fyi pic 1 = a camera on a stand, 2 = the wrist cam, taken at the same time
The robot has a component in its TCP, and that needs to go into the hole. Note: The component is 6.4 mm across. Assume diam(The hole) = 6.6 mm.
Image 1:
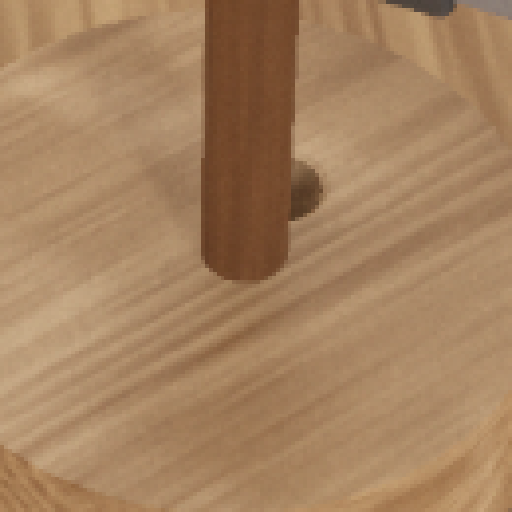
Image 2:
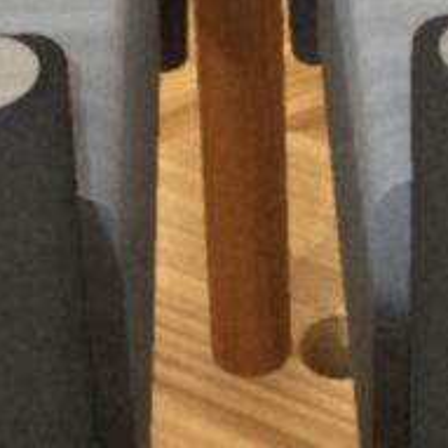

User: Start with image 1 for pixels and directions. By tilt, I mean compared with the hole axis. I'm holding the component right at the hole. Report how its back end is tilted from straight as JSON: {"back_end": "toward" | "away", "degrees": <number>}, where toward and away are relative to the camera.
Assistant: {"back_end": "away", "degrees": 2}
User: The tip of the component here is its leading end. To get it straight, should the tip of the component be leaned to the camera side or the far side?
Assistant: Lean it 2° to the far side.
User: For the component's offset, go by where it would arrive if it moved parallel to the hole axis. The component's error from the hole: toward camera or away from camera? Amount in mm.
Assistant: Toward camera, 6.8 mm.
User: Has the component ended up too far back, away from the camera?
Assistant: No
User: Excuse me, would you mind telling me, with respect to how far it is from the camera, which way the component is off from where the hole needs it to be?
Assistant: Too near the camera
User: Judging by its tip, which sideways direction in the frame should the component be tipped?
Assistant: Left
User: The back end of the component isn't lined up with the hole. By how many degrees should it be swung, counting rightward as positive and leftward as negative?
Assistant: +2°
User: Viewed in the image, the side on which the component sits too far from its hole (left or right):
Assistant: Left
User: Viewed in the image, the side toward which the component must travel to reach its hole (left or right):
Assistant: Right
